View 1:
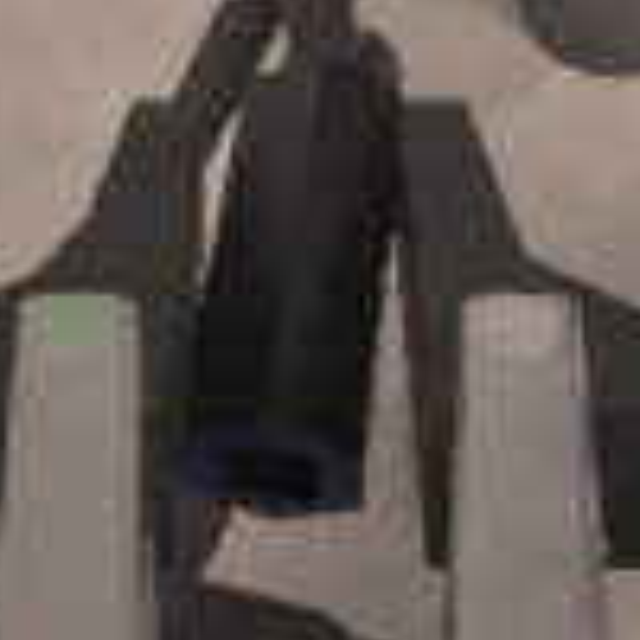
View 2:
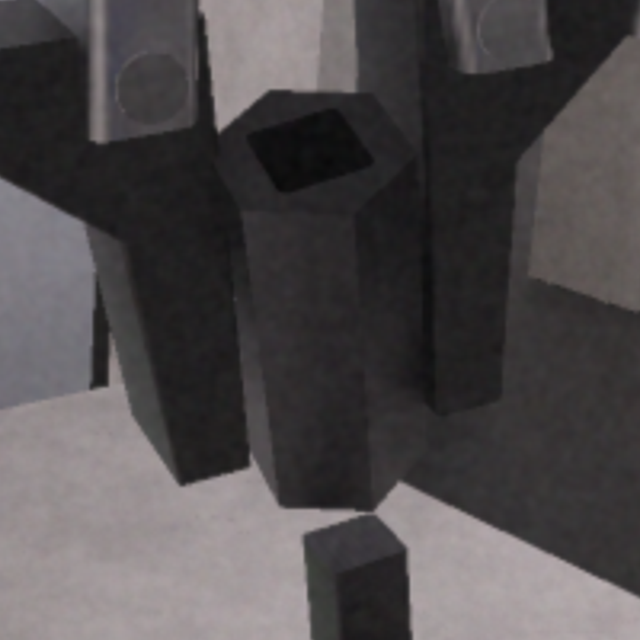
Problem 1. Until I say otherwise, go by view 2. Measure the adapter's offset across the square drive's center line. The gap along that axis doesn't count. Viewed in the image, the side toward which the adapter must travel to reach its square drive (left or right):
Right
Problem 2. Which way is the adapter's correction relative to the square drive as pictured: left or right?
Right
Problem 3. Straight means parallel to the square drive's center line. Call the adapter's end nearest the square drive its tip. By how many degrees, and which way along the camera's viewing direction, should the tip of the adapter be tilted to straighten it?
21° toward the camera
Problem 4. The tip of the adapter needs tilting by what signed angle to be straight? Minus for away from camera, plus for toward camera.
+21°
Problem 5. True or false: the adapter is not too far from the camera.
False
